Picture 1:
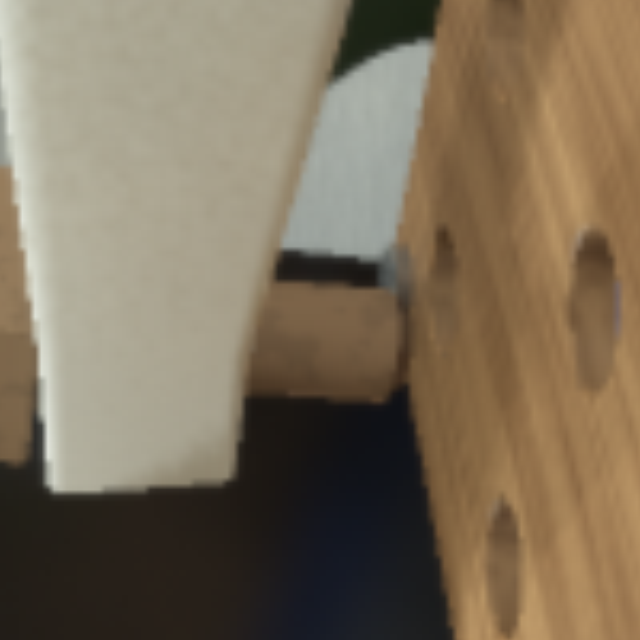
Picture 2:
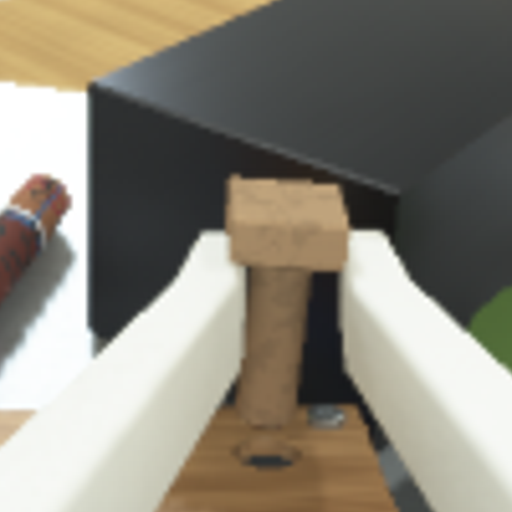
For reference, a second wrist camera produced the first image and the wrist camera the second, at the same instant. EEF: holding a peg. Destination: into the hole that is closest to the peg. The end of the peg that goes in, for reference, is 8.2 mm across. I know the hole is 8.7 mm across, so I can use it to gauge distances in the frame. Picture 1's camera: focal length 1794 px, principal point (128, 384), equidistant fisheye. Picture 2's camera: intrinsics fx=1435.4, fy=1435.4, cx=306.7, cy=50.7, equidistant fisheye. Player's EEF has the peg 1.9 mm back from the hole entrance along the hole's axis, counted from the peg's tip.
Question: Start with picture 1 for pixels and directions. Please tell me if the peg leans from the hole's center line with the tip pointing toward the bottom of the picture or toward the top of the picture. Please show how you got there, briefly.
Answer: Tip at (404, 347)
20 mm back along its center line: (130, 325)
If it were straight, that would be at (129, 350)
The difference has a component of 25.2 px toward the top of the picture
At about 14.01 px/mm, that's 25.2 / 14.01 = 1.8 mm
Its rear end leans asin(1.8 / 20) = 5° that way, so its tip points toward the bottom of the picture
So: Down
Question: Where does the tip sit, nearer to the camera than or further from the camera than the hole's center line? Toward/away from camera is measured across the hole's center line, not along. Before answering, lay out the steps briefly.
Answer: Picture 1: tip at (404, 347), hole at (443, 292)
Picture 2: tip at (264, 419), hole at (267, 451)
Let g be the gap along the axis, d the offset away from picture 1's camera, and s the offset downward in picture 1
s ≈ 3.9 mm
In picture 1 it looks 2.9 mm out along the axis: 0.97 g + 0.23 d = 2.9
In picture 2 it looks -0.6 mm across the axis (right is positive): 0.58 d - 0.82 s = -0.6
Solving: g = 1.9 mm, d = 4.5 mm
So: Further
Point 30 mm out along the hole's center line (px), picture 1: (14, 295)
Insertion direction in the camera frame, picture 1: [1.00, -0.01, 0.06]
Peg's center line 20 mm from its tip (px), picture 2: (278, 290)
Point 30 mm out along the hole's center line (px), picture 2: (274, 244)
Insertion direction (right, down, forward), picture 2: [-0.04, 0.98, 0.21]
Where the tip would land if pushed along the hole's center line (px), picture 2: (263, 431)
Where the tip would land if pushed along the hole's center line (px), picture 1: (429, 347)
